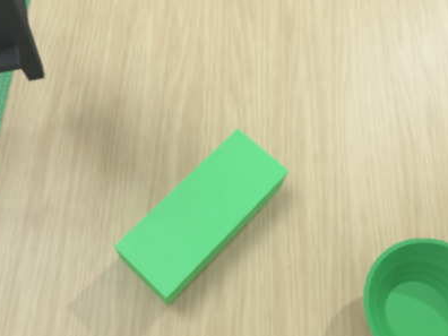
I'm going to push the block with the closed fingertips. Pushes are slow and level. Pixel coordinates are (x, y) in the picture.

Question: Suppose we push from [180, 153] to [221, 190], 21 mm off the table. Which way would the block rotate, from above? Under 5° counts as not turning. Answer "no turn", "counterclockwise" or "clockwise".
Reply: clockwise
